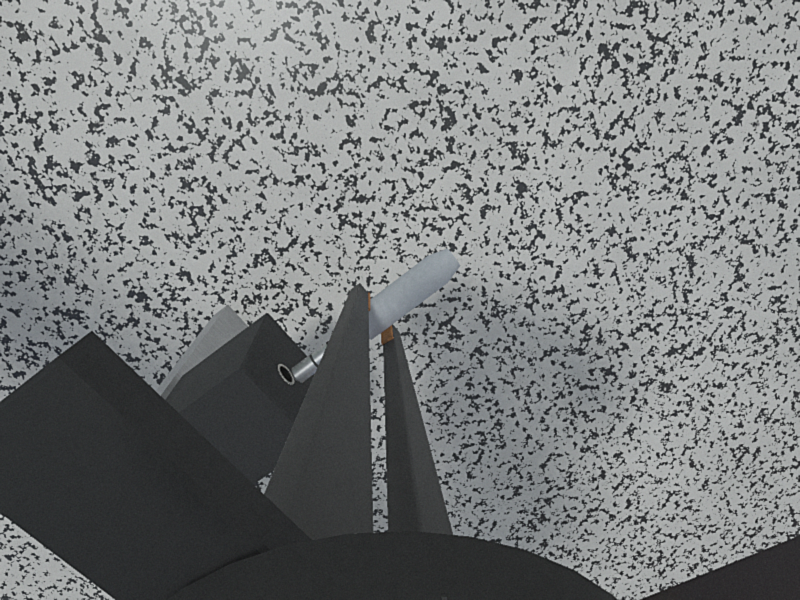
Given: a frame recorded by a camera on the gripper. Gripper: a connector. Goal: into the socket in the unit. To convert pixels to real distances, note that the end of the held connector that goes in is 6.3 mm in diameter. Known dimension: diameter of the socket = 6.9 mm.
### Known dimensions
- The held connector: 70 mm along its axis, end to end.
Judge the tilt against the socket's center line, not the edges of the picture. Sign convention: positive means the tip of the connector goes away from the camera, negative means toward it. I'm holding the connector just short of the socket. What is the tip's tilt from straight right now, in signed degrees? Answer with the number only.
-3

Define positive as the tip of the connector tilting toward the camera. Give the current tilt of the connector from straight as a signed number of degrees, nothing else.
3

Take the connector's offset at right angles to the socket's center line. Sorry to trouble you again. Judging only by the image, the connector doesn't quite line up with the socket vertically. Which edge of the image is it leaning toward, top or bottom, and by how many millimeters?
Bottom, 2.7 mm

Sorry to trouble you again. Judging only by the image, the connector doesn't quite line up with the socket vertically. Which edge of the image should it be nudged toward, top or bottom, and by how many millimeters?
Top, 2.7 mm

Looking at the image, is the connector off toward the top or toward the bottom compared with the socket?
It's off toward the bottom of the image.
